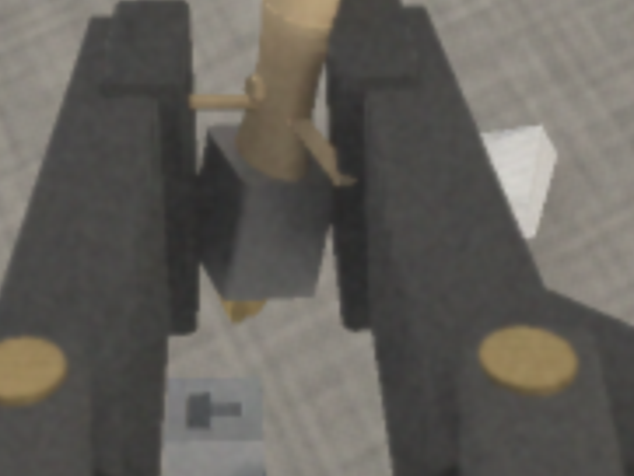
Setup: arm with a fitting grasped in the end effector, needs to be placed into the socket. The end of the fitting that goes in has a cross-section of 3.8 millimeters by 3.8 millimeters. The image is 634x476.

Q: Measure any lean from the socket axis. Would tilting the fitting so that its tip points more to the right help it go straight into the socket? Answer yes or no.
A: yes
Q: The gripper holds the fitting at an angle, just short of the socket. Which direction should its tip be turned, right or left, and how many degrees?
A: Right, 12 degrees
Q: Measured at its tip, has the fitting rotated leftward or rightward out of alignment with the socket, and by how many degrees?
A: Leftward, 12°
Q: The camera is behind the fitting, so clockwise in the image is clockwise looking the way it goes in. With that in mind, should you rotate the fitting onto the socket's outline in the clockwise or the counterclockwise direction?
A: Rotate it in the clockwise direction.
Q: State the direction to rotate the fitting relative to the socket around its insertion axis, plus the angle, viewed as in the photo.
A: clockwise, 20°
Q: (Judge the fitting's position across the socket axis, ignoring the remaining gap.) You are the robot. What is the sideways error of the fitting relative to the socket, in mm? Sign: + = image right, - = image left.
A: +2.5 mm
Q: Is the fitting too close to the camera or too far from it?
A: Too far
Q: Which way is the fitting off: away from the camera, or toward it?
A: away
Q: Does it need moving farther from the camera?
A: No.
